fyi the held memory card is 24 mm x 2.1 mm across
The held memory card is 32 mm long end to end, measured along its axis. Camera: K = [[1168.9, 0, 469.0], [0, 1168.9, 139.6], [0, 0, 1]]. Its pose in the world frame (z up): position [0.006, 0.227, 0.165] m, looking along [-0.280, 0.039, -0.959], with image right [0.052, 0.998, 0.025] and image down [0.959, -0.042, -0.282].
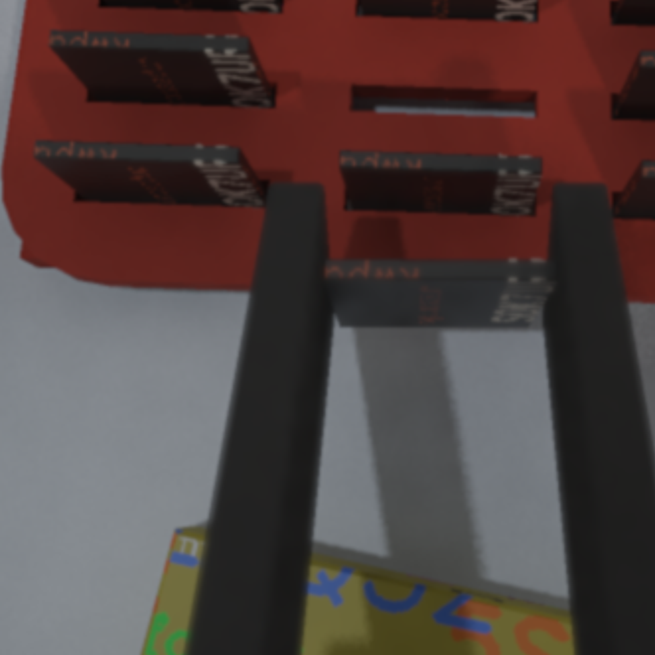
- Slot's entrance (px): (444, 100)
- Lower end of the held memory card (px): (434, 319)
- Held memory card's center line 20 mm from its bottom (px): (438, 290)
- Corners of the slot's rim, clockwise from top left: (350, 84), (538, 90), (537, 117), (349, 111)
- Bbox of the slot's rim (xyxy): [349, 84, 538, 117]
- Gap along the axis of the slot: 2 mm
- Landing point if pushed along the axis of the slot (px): (434, 322)
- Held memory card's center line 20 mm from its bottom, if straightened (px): (433, 295)
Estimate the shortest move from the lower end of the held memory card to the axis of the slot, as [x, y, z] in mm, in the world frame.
[-30.2, 2.6, 0.0]
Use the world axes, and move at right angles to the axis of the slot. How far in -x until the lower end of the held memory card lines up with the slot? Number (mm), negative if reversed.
30
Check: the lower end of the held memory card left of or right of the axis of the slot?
Left
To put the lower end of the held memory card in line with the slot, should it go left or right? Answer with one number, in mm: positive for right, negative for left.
1
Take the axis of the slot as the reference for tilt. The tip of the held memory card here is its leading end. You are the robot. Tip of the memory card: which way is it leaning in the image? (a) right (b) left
b
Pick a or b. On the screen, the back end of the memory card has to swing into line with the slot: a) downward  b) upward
a
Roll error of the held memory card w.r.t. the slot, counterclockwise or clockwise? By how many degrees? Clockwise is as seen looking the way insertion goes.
Counterclockwise, 2°
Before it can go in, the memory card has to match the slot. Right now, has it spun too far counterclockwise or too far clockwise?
counterclockwise
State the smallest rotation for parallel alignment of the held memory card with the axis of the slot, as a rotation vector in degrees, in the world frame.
[2, 1, 0]
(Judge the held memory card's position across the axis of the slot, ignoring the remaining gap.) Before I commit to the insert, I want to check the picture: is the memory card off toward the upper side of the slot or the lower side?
It's off toward the lower side in the picture.
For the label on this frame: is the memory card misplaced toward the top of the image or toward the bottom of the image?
Bottom
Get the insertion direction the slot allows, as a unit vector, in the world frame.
[0.00, 0.00, -1.00]
